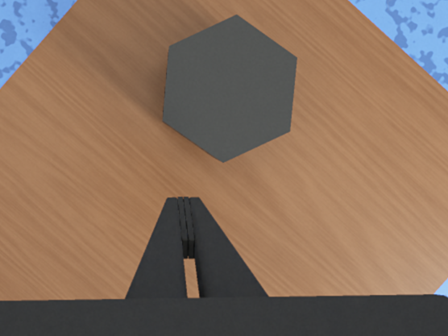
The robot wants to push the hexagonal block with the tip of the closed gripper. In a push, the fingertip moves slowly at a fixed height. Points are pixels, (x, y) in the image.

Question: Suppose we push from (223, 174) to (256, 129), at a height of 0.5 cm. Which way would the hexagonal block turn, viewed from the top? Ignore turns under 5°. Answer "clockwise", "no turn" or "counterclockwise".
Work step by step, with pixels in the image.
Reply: In the image, it goes mostly up.
The center of mass is at (223, 92).
The push's line passes right of the center of mass.
Pushing up, right of the center of mass, turns it counterclockwise.
Answer: counterclockwise
